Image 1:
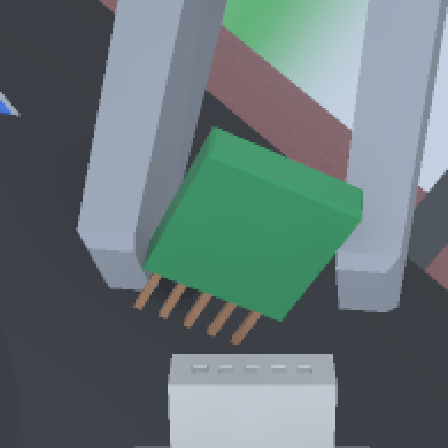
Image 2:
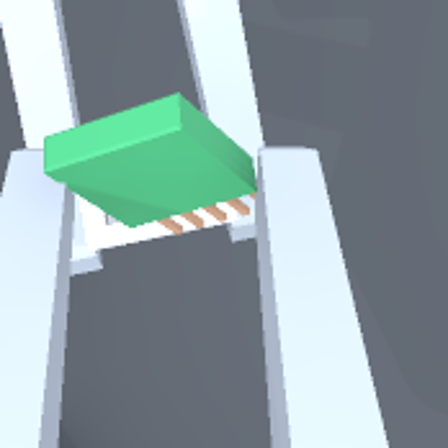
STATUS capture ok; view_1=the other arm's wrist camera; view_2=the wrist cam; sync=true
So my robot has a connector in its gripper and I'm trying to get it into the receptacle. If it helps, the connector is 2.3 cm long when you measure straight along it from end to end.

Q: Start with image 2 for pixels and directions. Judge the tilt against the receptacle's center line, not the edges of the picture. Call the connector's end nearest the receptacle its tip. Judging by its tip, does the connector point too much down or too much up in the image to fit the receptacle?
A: down

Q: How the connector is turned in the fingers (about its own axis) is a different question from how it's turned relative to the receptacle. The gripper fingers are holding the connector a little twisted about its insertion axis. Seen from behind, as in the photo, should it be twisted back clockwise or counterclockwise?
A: Clockwise

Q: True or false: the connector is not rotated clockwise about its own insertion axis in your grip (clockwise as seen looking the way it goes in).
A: True

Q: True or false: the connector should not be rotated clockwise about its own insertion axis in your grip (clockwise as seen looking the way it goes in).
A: False

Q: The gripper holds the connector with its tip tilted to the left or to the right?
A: The tip is tilted to the right.

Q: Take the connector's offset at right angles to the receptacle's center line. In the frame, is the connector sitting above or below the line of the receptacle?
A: Below

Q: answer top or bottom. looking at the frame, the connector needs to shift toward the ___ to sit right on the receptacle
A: top

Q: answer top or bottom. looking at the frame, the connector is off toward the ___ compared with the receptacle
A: bottom

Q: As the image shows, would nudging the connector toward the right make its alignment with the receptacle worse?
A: Yes

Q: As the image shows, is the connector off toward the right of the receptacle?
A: Yes
